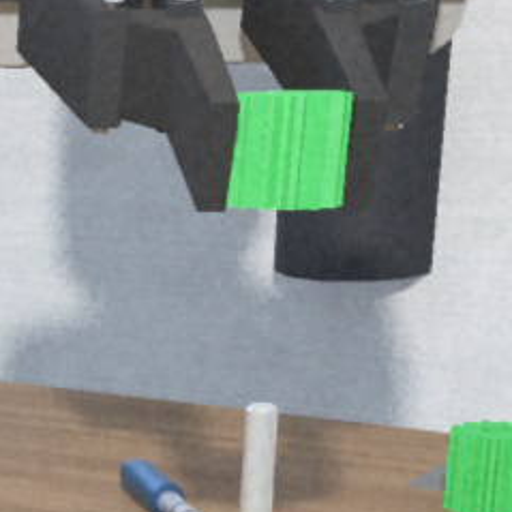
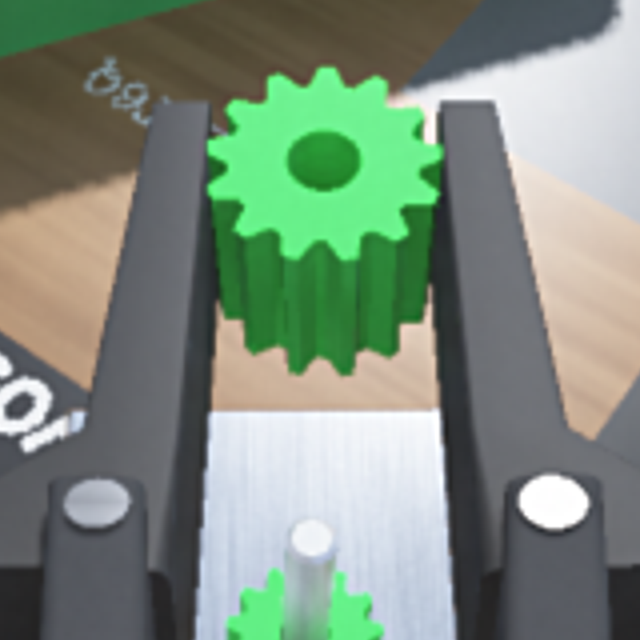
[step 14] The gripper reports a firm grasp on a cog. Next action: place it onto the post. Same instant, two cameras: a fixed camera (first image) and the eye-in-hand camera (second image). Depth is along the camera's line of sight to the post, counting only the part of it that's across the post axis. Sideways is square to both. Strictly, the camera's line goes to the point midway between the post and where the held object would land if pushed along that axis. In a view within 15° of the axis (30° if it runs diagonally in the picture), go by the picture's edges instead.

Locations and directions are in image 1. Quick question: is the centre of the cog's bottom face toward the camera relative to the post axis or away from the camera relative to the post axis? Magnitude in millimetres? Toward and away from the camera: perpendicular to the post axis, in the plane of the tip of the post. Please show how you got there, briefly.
Image 1: lower end at (282, 205), post at (262, 405)
Image 2: lower end at (324, 284), post at (311, 537)
Let g be the gap along the axis, d the offset away from image 1's camera, and s the offset to the right in image 1
s ≈ 1.6 mm
In image 1 it looks 40.0 mm out along the axis: 0.97 g + 0.23 d = 40.0
In image 2 it looks 26.1 mm out along the axis: 0.43 g - 0.9 d + 0.1 s = 26.1
Solving: g = 43.2 mm, d = -8.2 mm
Answer: Toward, 8.2 mm
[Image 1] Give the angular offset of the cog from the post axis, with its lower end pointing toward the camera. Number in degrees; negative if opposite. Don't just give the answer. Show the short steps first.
If it were straight, the cog would be seen about 82° from end-on
It's seen about 85° from end-on
Its rear end leans 85 - 82 = 3° away from the camera, so its lower end points toward the camera
Answer: 3
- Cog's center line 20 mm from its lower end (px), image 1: (291, 102)
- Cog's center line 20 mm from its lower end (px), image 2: (323, 171)
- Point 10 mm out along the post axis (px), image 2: (314, 501)
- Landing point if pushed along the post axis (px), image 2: (311, 478)
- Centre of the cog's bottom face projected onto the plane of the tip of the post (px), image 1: (269, 414)
